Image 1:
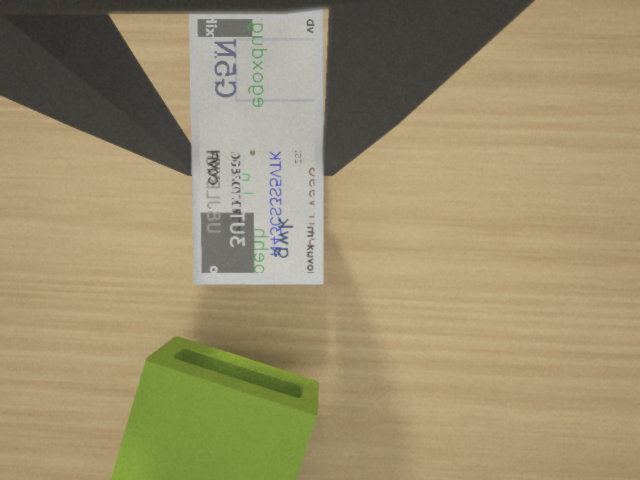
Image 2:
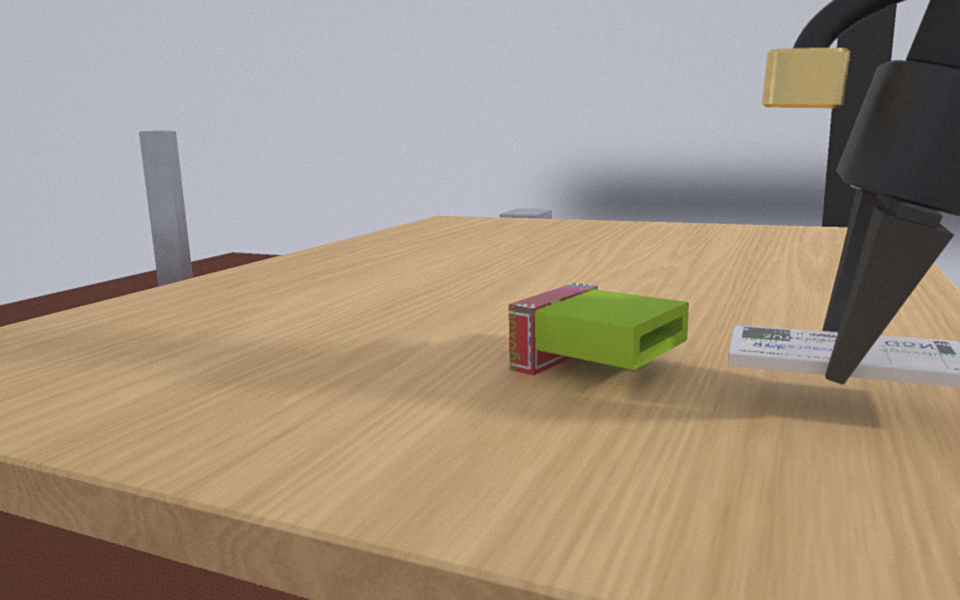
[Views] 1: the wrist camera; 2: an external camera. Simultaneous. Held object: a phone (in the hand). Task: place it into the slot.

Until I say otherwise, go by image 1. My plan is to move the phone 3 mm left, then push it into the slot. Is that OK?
No. That move goes the wrong way. Tilt the phone's tail end 17° right and 3° toward the camera, pivoting on its leading end. Move the phone 3 mm right. Then guide it straight in.
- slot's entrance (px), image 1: (239, 371)
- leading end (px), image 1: (259, 283)
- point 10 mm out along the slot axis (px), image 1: (246, 349)
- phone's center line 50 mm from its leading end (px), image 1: (258, 158)
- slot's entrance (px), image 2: (662, 334)
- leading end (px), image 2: (731, 344)
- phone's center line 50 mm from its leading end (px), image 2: (836, 352)
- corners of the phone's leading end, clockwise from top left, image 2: (734, 325), (733, 335), (727, 365), (728, 353)
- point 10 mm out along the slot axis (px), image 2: (679, 336)
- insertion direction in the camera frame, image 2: [-0.77, -0.13, 0.62]
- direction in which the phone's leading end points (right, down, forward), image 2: [-0.93, -0.07, 0.36]
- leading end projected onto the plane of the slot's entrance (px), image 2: (664, 332)
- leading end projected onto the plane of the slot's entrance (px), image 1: (233, 369)

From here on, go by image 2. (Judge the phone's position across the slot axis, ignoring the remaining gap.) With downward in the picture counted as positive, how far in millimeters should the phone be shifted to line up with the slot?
+1 mm
